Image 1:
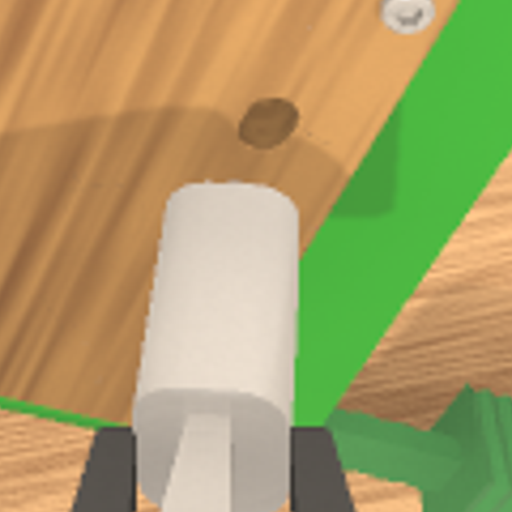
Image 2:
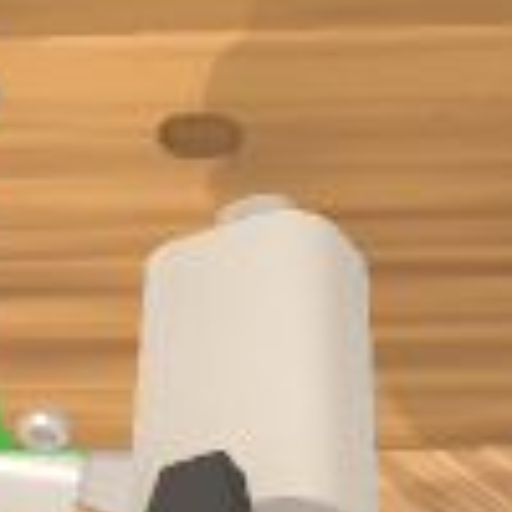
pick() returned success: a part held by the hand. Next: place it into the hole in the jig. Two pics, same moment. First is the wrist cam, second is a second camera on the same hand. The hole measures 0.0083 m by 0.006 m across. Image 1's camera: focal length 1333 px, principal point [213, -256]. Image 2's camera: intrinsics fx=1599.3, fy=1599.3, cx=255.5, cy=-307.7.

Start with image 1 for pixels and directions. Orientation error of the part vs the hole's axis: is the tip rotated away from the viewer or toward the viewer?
away
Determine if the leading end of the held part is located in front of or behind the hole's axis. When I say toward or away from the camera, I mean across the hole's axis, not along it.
behind
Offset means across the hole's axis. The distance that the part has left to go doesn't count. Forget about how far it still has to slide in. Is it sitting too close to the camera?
No
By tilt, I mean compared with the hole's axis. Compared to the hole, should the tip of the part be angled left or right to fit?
Left.
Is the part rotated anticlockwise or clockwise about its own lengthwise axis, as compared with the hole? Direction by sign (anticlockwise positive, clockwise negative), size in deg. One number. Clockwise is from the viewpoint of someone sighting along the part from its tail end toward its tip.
23.2
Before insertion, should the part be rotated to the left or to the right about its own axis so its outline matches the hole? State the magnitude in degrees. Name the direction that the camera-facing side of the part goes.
23.2° right
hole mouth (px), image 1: [268, 124]
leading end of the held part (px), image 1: [236, 205]
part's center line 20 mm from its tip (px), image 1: [220, 362]
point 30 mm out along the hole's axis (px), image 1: [285, 357]
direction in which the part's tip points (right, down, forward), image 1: [0.09, -0.46, 0.88]
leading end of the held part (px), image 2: [257, 213]
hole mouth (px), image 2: [200, 137]
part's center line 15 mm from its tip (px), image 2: [255, 370]
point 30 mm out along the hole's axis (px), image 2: [172, 426]
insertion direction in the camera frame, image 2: [0.05, -0.52, 0.85]
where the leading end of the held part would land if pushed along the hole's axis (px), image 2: [261, 149]
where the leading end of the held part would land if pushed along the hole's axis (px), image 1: [234, 154]
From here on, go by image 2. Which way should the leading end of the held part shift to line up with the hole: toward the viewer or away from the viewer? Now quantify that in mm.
1 mm toward
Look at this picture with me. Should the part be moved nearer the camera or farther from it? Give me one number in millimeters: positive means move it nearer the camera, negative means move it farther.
+1 mm
